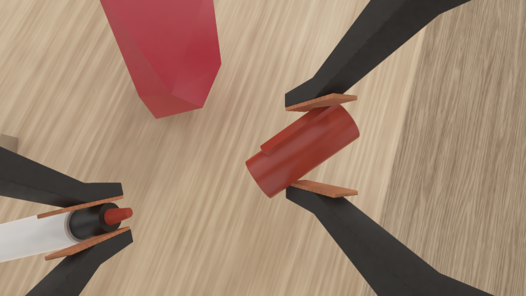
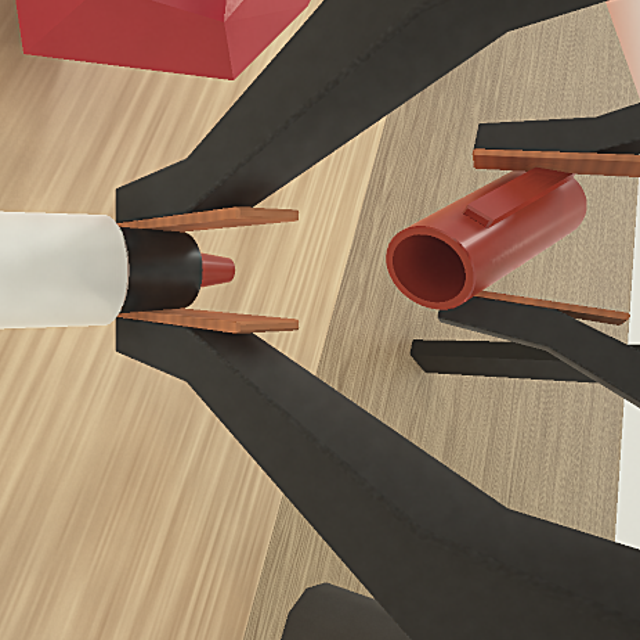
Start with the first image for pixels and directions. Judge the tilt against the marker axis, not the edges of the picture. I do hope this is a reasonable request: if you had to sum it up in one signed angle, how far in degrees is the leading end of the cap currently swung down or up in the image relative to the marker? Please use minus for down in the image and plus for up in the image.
-21.4°
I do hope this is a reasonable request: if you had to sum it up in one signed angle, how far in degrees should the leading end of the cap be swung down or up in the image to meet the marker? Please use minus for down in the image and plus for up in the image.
+21.4°
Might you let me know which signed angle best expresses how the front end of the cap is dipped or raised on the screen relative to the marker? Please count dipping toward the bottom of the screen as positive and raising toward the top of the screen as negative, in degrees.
+21.4°
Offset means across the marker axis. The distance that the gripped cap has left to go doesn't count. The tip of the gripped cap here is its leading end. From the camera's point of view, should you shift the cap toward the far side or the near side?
The near side
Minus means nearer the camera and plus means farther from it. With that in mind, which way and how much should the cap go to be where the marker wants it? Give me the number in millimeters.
-8.5 mm
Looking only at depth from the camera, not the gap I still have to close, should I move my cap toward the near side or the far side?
Toward the near side.
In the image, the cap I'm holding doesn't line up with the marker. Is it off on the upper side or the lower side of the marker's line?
upper
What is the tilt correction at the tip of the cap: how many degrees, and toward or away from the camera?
3.8° away from the camera
